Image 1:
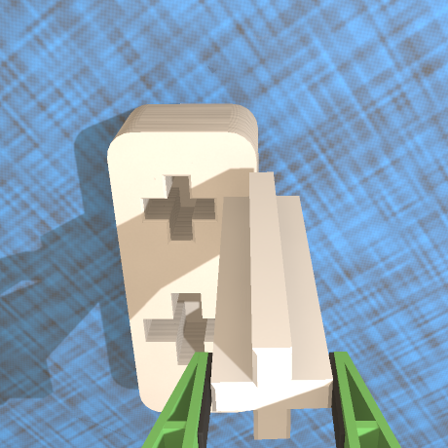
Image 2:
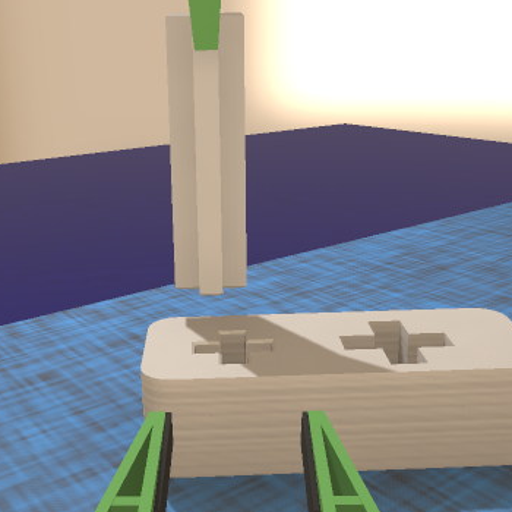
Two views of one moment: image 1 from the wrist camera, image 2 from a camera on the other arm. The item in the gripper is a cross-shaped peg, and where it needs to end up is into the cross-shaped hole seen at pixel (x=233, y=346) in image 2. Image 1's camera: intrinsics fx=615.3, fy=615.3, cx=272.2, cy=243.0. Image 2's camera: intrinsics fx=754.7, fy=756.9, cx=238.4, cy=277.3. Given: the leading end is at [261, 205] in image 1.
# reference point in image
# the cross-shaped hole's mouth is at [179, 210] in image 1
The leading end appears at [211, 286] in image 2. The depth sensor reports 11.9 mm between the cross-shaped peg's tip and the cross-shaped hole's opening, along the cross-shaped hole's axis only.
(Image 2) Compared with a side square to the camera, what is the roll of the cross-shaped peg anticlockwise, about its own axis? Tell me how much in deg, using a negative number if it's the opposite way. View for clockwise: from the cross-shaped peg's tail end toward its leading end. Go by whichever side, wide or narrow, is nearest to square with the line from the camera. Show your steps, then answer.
Across its leading end, its midline runs from [178, 286] to [243, 285]
Square to the camera, that would run from [178, 286] to [243, 285]
So it's rolled about 0°
Answer: 0
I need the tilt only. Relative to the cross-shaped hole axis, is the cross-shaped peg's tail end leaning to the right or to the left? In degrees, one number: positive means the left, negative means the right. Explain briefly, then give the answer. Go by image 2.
Leading end at [211, 286]
50 mm back along its center line: [208, 157]
If it were straight, that would be at [207, 158]
The difference has a component of 0.8 px to the right
At about 2.68 px/mm, that's 0.8 / 2.68 = 0.3 mm
Its tail end leans asin(0.3 / 50) = 0° that way
Answer: 0
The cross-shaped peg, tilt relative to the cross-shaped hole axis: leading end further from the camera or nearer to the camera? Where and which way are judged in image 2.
nearer
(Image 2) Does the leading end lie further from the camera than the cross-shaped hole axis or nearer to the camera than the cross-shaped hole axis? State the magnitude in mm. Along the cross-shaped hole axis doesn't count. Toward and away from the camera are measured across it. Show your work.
Image 2: leading end at [211, 286], cross-shaped hole at [233, 346]
Image 1: leading end at [261, 205], cross-shaped hole at [179, 210]
Let g be the gap along the axis, d the offset away from image 2's camera, and s the offset to the right in image 2
s ≈ -7.8 mm
In image 2 it looks 23.7 mm out along the axis: 0.92 g + 0.4 d + 0.01 s = 23.7
In image 1 it looks 28.4 mm across the axis (right is positive): 0.95 d + 0.31 s = 28.4
Solving: g = 11.7 mm, d = 32.4 mm
Answer: further, 32.4 mm
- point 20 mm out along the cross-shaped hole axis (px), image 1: [171, 234]
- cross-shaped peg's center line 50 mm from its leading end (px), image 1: [265, 278]
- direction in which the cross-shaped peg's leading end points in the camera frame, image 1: [-0.04, -0.49, 0.87]
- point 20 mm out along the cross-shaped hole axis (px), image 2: [232, 293]
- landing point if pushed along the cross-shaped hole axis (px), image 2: [211, 314]
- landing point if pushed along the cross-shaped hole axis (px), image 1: [261, 192]
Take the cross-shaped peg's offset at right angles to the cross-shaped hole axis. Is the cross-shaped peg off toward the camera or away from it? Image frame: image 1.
toward
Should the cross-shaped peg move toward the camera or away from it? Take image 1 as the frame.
away
